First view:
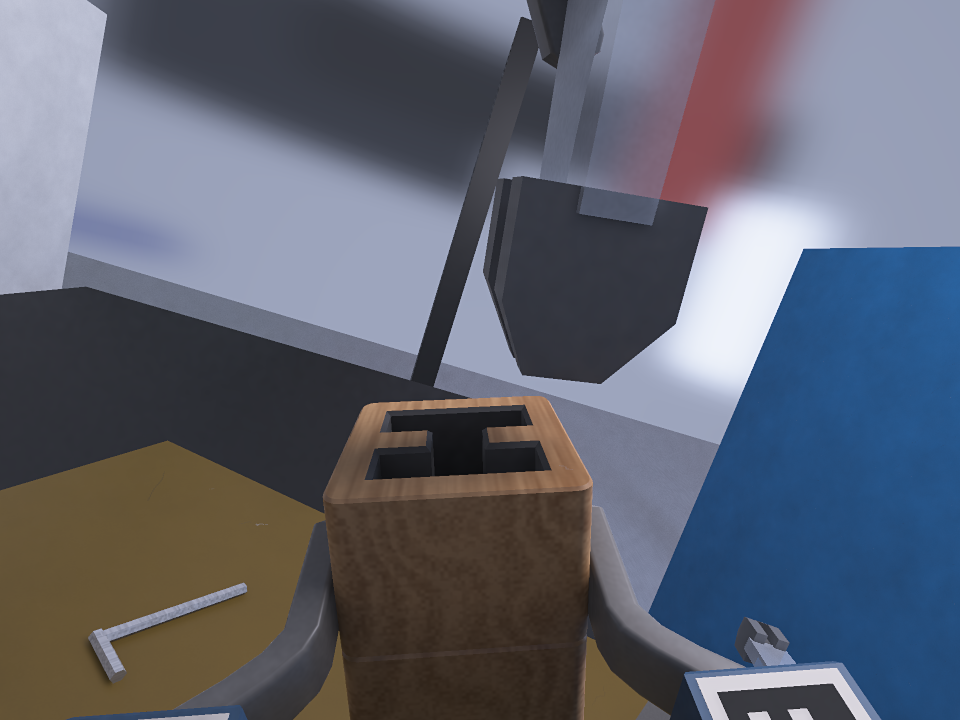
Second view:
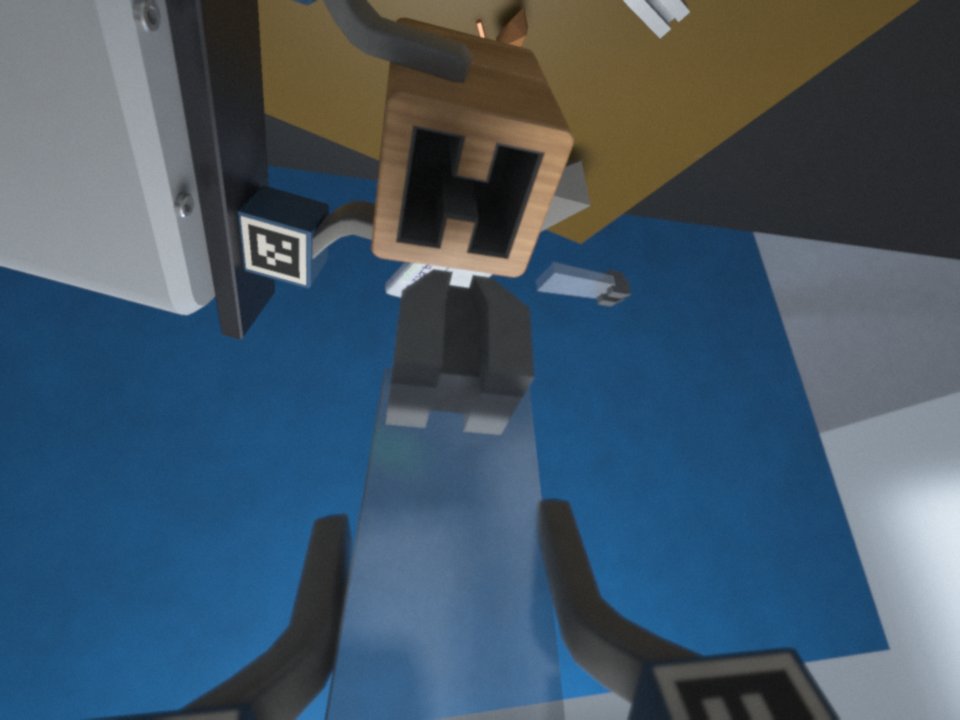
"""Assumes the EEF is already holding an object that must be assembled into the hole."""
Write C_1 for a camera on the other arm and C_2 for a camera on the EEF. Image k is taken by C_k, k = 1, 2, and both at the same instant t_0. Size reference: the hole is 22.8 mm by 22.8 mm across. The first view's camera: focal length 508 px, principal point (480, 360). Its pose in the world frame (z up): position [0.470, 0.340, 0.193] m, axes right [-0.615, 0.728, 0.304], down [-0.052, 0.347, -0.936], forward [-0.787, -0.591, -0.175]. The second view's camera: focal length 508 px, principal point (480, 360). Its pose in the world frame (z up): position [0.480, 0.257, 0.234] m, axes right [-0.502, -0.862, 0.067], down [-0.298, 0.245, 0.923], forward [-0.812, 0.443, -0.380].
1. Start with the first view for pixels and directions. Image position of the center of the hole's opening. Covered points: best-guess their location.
(457, 436)
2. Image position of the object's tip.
(552, 366)
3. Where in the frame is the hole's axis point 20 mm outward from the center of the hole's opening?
(452, 306)
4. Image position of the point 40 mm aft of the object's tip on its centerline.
(614, 69)
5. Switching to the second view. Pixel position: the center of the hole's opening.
(466, 199)
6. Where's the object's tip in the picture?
(457, 292)
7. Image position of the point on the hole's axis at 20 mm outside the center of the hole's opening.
(474, 262)
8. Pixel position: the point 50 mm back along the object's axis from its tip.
(449, 550)
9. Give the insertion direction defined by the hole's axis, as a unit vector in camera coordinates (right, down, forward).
[-0.09, -0.74, 0.67]
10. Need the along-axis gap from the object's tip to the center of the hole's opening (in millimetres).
10 mm
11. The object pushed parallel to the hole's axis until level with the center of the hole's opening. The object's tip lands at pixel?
(454, 261)
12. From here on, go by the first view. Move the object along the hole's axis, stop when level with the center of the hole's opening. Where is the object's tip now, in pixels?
(551, 429)
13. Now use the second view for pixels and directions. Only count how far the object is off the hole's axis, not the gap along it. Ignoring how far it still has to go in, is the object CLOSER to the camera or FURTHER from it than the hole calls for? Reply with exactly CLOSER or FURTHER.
FURTHER
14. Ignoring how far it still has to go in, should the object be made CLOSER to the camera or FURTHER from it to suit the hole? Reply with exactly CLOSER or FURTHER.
CLOSER
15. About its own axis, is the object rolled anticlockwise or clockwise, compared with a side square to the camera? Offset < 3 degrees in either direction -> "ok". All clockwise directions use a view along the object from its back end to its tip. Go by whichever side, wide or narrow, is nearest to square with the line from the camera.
clockwise
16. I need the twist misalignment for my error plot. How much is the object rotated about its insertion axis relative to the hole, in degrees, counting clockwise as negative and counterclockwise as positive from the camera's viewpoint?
2°
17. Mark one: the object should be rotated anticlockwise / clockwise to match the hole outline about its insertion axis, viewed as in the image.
clockwise
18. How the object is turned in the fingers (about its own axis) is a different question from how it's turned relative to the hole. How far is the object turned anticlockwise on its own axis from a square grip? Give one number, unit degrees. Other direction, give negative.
-9
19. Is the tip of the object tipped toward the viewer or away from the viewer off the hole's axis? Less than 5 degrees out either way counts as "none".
toward
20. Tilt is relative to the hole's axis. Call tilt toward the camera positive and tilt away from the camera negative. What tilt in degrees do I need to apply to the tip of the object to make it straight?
-9°
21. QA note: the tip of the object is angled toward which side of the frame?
Right
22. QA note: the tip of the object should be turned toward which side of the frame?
Left
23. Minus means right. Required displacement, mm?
-4 mm
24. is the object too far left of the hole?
yes
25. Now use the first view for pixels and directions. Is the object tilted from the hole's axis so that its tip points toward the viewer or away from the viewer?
away
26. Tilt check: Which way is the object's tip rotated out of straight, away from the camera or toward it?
The tip is rotated 2° away from the camera.
